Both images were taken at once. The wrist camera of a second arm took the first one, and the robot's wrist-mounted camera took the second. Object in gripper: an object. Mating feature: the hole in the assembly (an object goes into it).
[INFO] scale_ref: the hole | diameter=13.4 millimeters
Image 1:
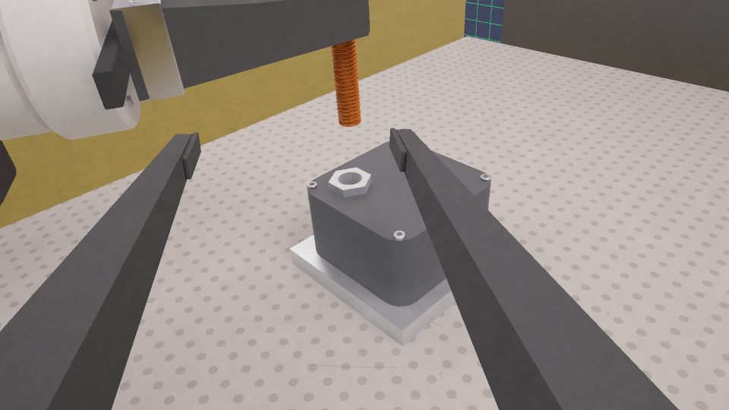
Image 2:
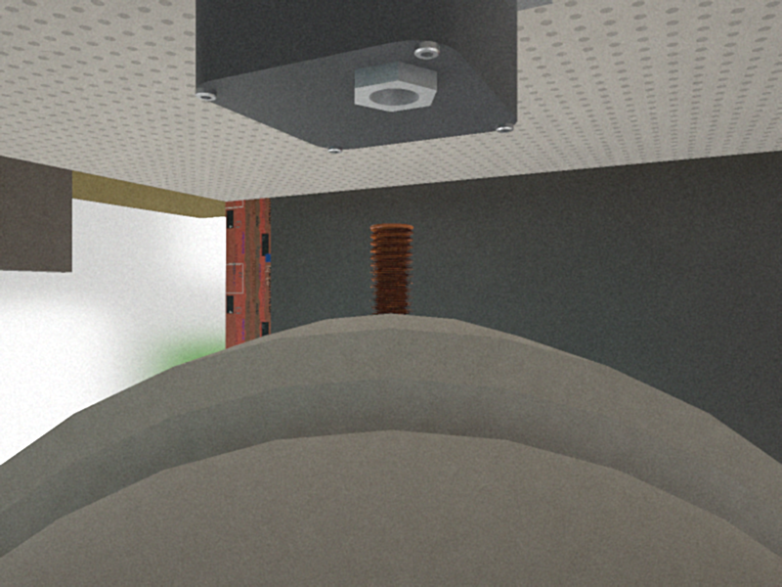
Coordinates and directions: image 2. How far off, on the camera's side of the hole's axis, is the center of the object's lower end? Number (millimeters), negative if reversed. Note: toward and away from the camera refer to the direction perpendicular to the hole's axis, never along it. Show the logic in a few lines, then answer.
Image 2: leading end at (391, 226), hole at (394, 97)
Image 1: leading end at (349, 122), hole at (349, 178)
Let g be the gap along the axis, d the offset away from image 2's camera, and s the offset to the right in image 2
s ≈ -0.6 mm
In image 2 it looks 32.7 mm out along the axis: 0.95 g + 0.32 d = 32.7
In image 1 it looks 2.5 mm across the axis (right is positive): 0.97 d - 0.24 s = 2.5
Solving: g = 33.6 mm, d = 2.4 mm
=> -2.4
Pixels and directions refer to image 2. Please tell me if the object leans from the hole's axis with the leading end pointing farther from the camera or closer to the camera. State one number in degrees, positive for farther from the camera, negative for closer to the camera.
0
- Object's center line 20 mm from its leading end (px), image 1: (346, 85)
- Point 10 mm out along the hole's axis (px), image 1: (348, 162)
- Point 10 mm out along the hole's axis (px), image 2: (394, 135)
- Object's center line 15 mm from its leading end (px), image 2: (391, 281)
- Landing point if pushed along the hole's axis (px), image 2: (391, 100)
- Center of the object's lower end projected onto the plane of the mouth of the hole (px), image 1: (354, 178)
